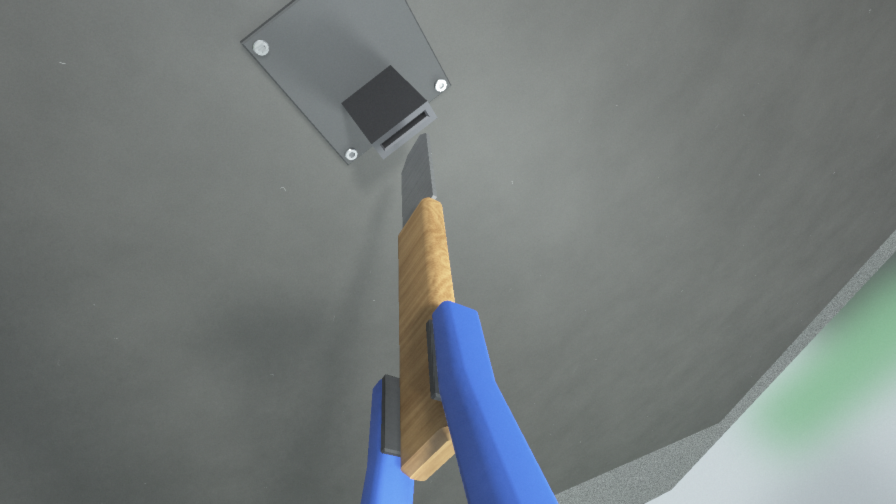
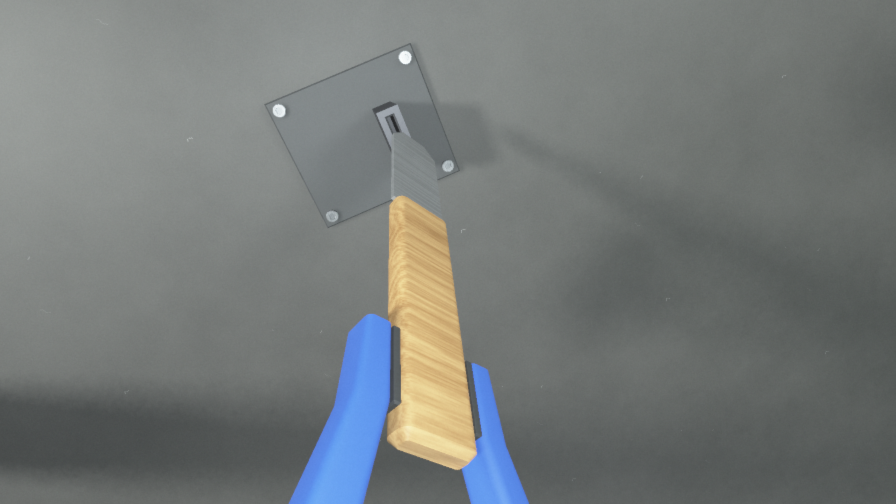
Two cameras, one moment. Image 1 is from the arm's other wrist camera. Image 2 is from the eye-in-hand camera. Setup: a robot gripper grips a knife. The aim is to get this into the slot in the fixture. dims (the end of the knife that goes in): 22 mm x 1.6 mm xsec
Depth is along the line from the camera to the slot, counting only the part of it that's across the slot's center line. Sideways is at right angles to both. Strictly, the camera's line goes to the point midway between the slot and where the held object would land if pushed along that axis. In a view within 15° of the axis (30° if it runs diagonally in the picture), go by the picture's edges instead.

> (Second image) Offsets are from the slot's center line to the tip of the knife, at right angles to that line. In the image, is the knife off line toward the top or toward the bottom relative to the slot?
Toward the top
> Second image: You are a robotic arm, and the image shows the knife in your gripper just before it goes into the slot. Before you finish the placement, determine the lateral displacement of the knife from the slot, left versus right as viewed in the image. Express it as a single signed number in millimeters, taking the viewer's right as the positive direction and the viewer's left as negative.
+5 mm
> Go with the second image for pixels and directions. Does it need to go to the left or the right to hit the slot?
left
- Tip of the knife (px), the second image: (413, 140)
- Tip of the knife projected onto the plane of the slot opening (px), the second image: (411, 139)
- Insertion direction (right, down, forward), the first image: [-0.44, -0.61, 0.66]
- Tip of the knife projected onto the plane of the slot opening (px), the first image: (409, 139)
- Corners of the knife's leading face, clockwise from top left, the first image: (419, 134), (421, 135), (408, 156), (407, 155)
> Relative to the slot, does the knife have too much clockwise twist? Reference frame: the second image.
No.
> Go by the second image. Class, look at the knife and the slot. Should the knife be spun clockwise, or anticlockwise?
clockwise
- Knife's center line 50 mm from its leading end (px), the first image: (418, 211)
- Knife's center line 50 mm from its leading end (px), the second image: (417, 205)
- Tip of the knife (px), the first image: (414, 145)
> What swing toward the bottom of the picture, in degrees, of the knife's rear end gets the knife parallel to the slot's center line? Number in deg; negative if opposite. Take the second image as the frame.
-21
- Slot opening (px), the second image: (400, 141)
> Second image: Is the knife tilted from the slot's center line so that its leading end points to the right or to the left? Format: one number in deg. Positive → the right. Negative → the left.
+5
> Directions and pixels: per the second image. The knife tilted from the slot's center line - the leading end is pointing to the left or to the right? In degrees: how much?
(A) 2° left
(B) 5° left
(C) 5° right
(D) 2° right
C
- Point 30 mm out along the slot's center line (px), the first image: (434, 164)
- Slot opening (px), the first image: (405, 130)
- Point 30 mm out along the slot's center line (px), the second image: (408, 150)
